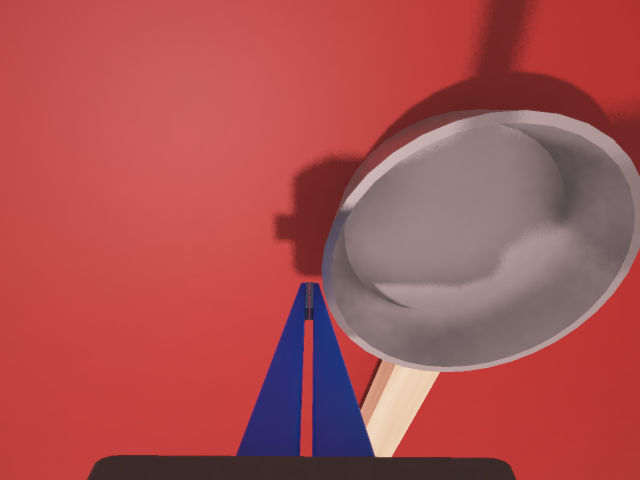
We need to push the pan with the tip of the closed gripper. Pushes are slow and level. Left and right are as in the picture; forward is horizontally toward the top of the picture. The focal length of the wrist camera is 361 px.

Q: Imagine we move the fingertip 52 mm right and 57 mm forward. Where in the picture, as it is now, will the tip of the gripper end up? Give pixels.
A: (458, 157)

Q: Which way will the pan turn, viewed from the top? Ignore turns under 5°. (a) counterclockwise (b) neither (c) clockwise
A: c
